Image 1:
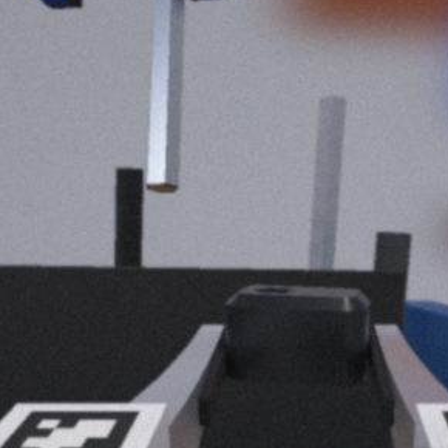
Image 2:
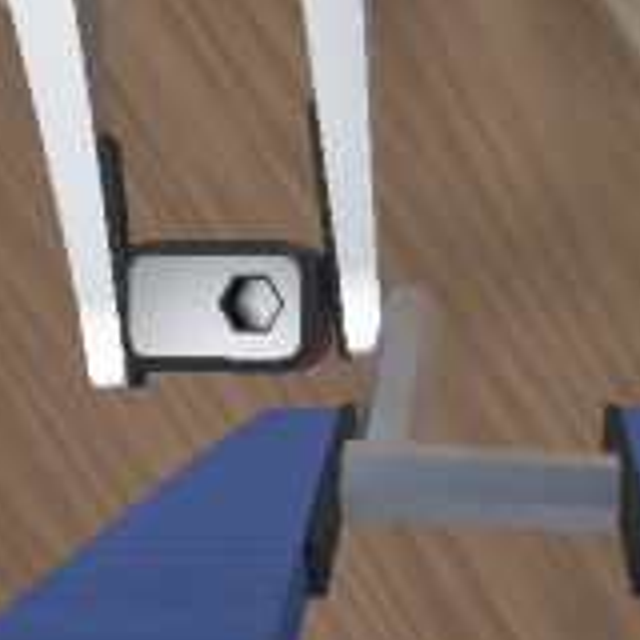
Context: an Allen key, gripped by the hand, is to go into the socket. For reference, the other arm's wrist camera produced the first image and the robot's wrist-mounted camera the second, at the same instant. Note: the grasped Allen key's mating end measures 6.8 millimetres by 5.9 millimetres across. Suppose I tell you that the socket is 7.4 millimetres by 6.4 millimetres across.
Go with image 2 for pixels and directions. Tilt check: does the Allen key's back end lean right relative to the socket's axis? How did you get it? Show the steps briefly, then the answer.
Leading end at [410, 308]
50 mm back along its center line: [387, 454]
If it were straight, that would be at [362, 308]
The difference has a component of 22.6 px right
At about 11.38 px/mm, that's 22.6 / 11.38 = 2.0 mm
Its back end leans asin(2.0 / 50) = 2° that way, so its leading end points left
Answer: yes
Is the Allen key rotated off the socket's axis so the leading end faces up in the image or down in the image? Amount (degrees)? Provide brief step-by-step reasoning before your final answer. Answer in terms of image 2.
Leading end at [410, 308]
50 mm back along its center line: [387, 454]
If it were straight, that would be at [362, 308]
The difference has a component of 146.9 px down in the image
At about 11.42 px/mm, that's 146.9 / 11.42 = 12.9 mm
Its back end leans asin(12.9 / 50) = 15° that way, so its leading end points up in the image
Answer: up, 15°
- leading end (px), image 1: [162, 189]
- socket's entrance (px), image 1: [275, 290]
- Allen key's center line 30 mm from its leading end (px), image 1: [167, 40]
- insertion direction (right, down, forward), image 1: [-0.02, 0.98, 0.18]
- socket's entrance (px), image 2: [250, 304]
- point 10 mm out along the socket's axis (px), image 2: [235, 303]
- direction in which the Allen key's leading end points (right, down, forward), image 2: [0.00, -0.34, 0.94]
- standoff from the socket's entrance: 18.7 mm
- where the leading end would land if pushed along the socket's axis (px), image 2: [423, 308]
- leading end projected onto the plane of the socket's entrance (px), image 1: [164, 285]
